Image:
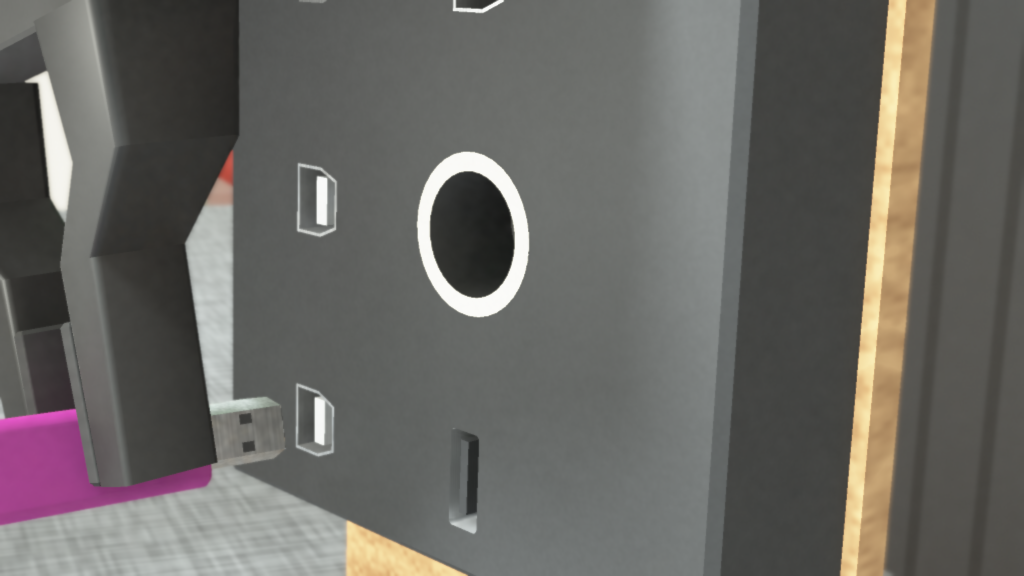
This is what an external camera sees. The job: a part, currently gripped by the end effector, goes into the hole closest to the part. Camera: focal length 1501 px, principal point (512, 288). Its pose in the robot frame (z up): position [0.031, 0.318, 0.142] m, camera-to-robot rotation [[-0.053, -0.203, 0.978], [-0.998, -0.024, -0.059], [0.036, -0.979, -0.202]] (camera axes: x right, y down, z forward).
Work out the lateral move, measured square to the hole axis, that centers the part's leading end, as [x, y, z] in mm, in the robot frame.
[5.2, 4.4, -3.2]
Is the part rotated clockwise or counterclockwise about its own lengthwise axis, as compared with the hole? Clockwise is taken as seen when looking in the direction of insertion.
counterclockwise
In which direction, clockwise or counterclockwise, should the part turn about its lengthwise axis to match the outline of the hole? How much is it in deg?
16 degrees clockwise
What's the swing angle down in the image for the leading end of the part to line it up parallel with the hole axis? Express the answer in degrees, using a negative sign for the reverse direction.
-2
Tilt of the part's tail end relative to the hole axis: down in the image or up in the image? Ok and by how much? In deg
2 degrees up
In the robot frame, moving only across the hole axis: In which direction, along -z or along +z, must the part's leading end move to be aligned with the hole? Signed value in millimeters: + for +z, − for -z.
-3.2
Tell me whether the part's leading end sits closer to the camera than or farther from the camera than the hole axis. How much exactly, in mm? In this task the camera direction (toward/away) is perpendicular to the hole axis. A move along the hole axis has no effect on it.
7.5 mm closer
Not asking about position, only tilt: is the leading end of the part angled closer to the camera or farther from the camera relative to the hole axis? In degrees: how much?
1 degree farther
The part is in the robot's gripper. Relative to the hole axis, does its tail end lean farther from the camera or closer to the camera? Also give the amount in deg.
1 degree closer
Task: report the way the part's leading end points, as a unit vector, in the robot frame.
[0.65, -0.76, -0.04]
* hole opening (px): (314, 422)
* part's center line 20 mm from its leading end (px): (130, 450)
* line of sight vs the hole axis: 55 degrees
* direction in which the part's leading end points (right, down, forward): [0.72, -0.07, 0.69]
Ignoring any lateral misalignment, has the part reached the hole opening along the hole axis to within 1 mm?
no
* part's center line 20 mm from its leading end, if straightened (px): (130, 456)
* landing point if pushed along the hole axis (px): (345, 411)
